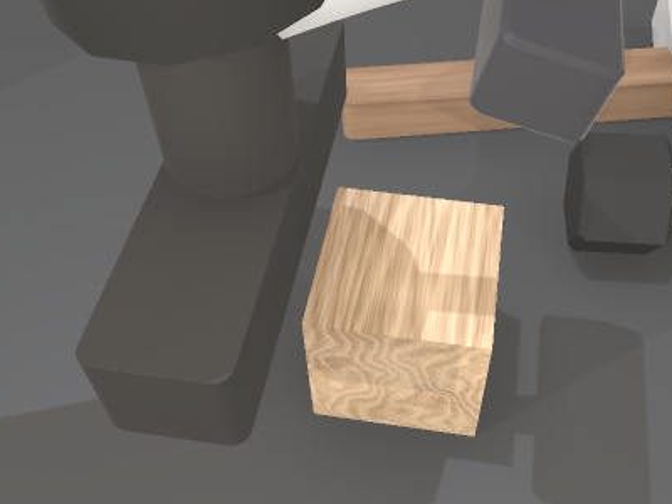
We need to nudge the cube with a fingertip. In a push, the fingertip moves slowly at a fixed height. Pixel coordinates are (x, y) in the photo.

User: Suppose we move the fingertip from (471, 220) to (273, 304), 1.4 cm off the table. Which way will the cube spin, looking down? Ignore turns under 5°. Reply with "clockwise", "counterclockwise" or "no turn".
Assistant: counterclockwise
